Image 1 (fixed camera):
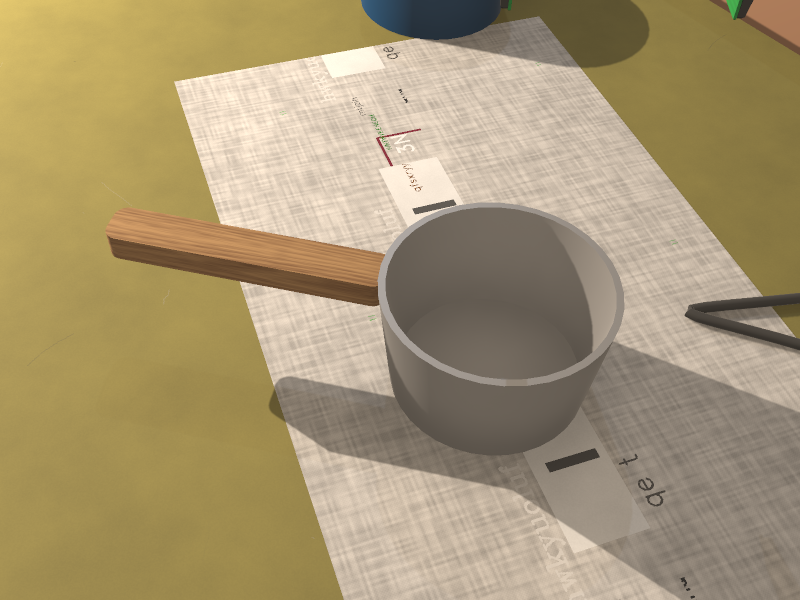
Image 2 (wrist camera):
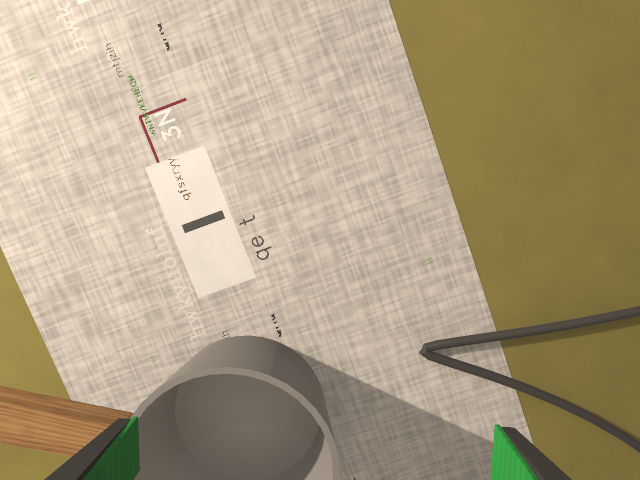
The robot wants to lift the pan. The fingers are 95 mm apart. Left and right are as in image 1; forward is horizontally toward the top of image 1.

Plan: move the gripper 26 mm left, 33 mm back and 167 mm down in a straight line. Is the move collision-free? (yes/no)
no
